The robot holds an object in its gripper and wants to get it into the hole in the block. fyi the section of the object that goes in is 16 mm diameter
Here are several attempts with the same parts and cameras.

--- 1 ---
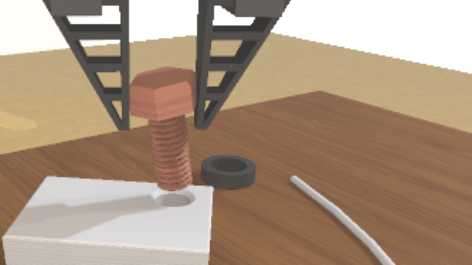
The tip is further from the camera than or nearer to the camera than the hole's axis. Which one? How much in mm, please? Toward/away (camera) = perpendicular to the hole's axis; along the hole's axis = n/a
nearer, 2 mm

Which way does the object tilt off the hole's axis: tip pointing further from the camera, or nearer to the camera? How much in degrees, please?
further, 6°

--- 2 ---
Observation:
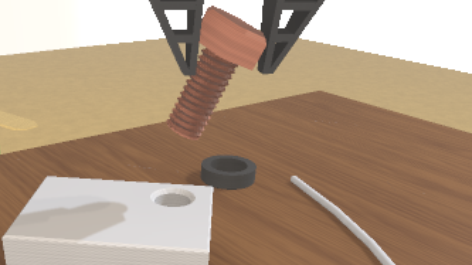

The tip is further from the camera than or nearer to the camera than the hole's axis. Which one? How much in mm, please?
nearer, 2 mm

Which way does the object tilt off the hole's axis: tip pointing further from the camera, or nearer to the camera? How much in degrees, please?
further, 1°

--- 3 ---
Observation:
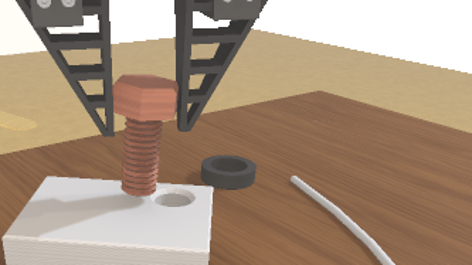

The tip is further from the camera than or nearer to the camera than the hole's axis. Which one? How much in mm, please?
nearer, 3 mm

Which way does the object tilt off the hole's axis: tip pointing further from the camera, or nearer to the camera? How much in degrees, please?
nearer, 1°

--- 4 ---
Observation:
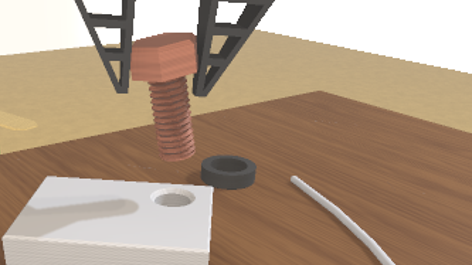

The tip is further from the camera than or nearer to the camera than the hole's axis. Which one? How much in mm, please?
nearer, 2 mm

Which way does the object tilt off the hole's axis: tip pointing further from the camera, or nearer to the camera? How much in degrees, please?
further, 2°

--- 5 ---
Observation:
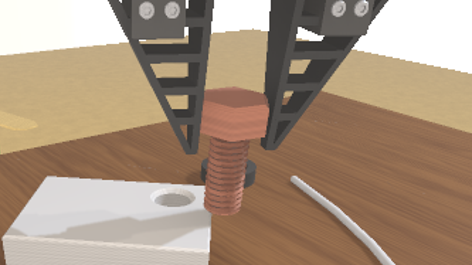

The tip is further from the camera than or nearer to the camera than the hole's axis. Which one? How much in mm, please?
nearer, 16 mm

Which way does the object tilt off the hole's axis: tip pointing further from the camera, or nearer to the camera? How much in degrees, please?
further, 3°

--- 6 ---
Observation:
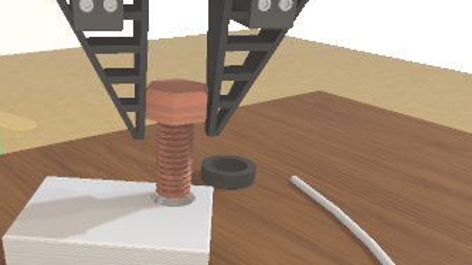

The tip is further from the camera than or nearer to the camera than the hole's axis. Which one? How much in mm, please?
0 mm

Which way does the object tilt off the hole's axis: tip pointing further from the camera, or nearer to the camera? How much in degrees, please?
0°

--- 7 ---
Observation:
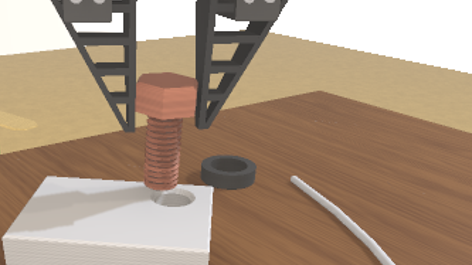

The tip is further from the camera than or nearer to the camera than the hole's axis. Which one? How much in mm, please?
further, 6 mm

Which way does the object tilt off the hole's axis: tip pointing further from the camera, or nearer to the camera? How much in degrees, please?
further, 2°

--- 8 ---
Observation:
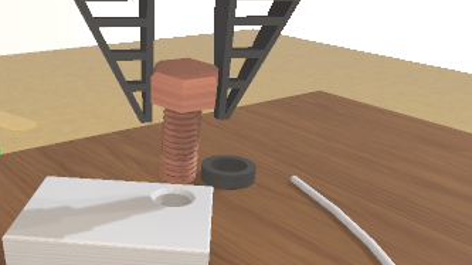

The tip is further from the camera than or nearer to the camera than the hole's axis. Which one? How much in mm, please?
nearer, 2 mm

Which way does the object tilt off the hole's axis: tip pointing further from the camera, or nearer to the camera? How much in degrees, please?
further, 7°
